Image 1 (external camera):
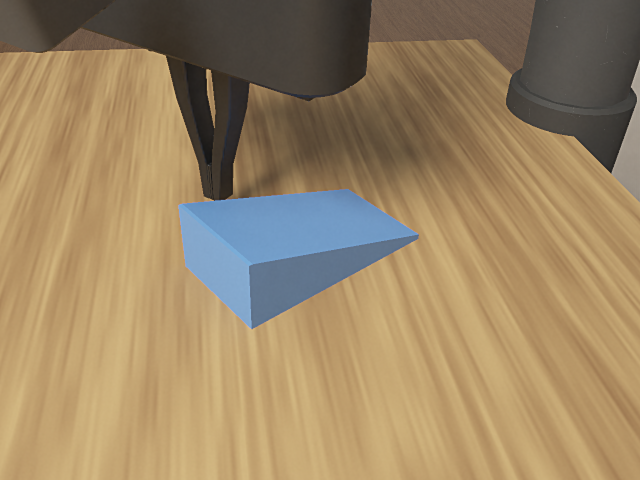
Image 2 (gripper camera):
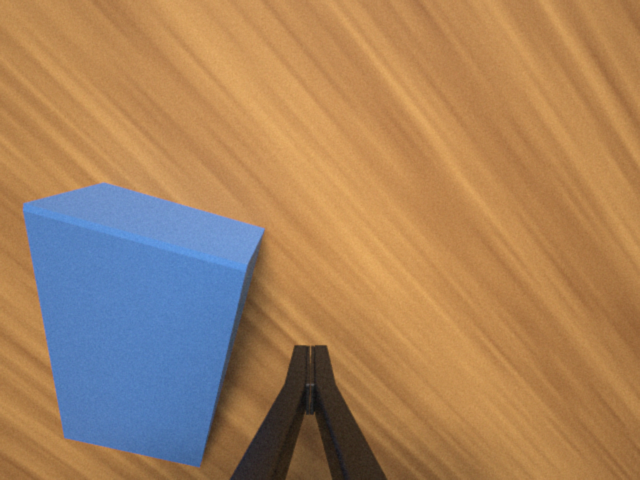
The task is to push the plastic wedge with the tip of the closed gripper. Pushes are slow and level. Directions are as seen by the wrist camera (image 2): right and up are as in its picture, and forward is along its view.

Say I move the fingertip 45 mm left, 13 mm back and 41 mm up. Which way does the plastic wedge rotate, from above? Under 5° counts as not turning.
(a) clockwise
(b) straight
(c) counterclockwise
c

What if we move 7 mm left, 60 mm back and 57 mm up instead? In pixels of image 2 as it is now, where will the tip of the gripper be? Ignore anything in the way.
[266, 173]

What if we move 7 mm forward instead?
[310, 352]
